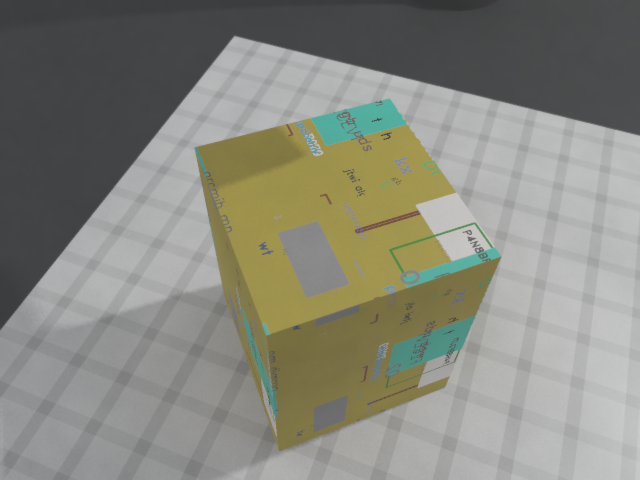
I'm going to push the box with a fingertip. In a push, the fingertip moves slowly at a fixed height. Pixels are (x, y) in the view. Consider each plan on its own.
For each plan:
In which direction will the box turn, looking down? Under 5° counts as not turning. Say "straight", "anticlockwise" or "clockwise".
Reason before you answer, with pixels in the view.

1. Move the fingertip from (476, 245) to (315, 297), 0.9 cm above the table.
Center of mass: (332, 280)
Looking along the push, its line passes 1.8 cm right of the center of mass.
Pushing on the right turns it counterclockwise.
Answer: anticlockwise

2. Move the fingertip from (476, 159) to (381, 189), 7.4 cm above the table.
Center of mass: (332, 280)
Looking along the push, its line passes 1.7 cm right of the center of mass.
Pushing on the right turns it counterclockwise.
Answer: anticlockwise
